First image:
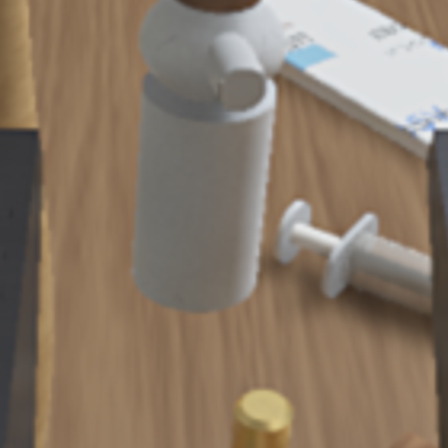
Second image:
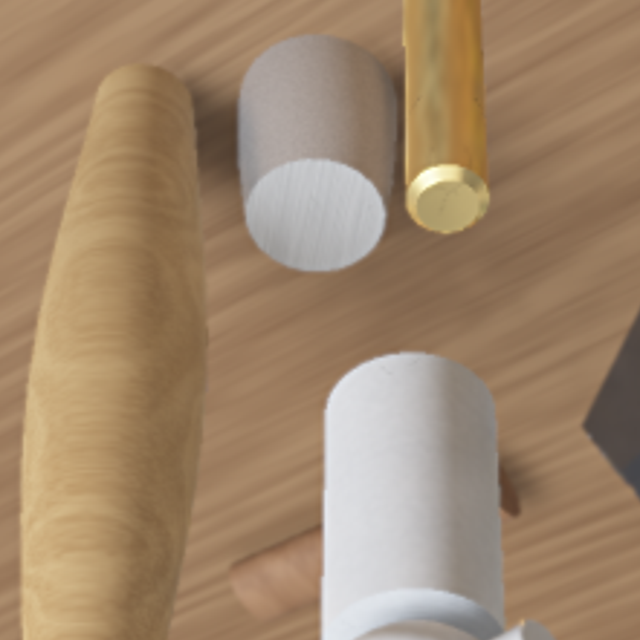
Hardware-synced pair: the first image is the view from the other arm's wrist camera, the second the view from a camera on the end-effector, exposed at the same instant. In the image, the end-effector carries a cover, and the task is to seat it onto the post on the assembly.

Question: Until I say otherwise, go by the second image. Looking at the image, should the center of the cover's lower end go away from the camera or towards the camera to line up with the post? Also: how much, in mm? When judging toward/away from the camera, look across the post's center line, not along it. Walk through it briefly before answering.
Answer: The second image: leading end at [410, 413], post at [447, 206]
The first image: leading end at [193, 276], post at [264, 405]
Let g be the gap along the axis, d the offset away from the second image's camera, and s the offset to the right in the second image
s ≈ -3.3 mm
In the second image it looks 15.9 mm out along the axis: 0.64 g + 0.77 d + 0.01 s = 15.9
In the first image it looks -9.5 mm across the axis (right is positive): -0.93 d - 0.38 s = -9.5
Solving: g = 11.0 mm, d = 11.6 mm
Final answer: 11.6 mm towards
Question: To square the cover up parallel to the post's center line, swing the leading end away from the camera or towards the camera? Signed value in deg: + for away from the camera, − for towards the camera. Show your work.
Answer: Leading end at [410, 413]
20 mm back along its center line: [413, 604]
If it were straight, that would be at [412, 604]
The difference has a component of 0.0 px away from the camera
At about 8.37 px/mm, that's 0.0 / 8.37 = 0.0 mm
Its rear end leans asin(0.0 / 20) = 0° that way
Final answer: 0
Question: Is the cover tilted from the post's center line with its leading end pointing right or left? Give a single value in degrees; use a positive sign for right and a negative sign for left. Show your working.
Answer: Leading end at [410, 413]
20 mm back along its center line: [413, 604]
If it were straight, that would be at [412, 604]
The difference has a component of 0.4 px right
At about 13.11 px/mm, that's 0.4 / 13.11 = 0.0 mm
Its rear end leans asin(0.0 / 20) = 0° that way
Final answer: 0
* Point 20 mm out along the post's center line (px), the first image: [281, 259]
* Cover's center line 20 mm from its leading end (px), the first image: [206, 122]
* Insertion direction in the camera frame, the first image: [-0.07, 0.83, 0.56]
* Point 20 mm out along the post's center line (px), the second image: [452, 388]
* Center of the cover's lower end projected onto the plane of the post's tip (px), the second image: [409, 319]
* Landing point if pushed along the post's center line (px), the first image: [187, 352]
